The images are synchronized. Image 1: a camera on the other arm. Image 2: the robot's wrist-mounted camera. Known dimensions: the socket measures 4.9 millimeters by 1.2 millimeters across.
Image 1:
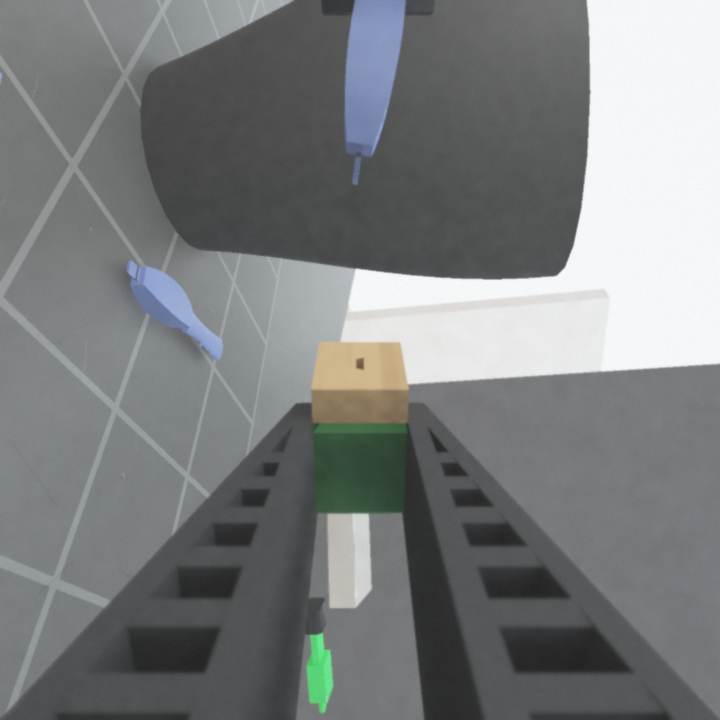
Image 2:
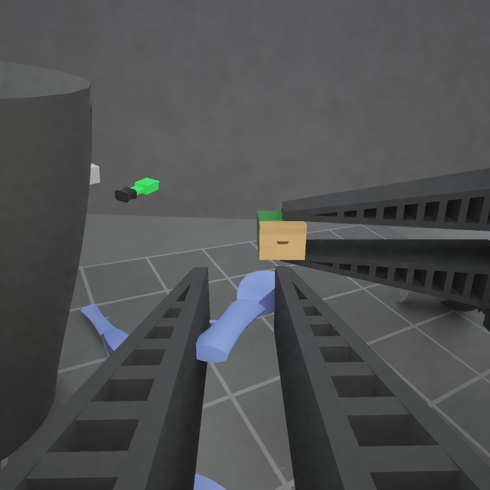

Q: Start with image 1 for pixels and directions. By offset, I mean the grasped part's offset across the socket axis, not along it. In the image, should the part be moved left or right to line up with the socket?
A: Right

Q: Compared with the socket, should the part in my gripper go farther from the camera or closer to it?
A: It should go closer to the camera.

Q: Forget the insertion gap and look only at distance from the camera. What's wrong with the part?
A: Too far from the camera.

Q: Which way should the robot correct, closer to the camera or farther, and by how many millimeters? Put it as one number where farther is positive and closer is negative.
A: -4 mm

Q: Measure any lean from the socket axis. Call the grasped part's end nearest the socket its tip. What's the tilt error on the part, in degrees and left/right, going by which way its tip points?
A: 9° left

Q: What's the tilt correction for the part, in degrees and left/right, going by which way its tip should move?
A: 9° right

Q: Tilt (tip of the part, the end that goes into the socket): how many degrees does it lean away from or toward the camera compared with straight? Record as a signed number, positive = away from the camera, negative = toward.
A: -20°

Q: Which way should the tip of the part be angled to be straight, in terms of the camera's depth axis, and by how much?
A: Away from the camera, 20°

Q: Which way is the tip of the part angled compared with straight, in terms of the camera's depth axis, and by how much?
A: Toward the camera, 20°
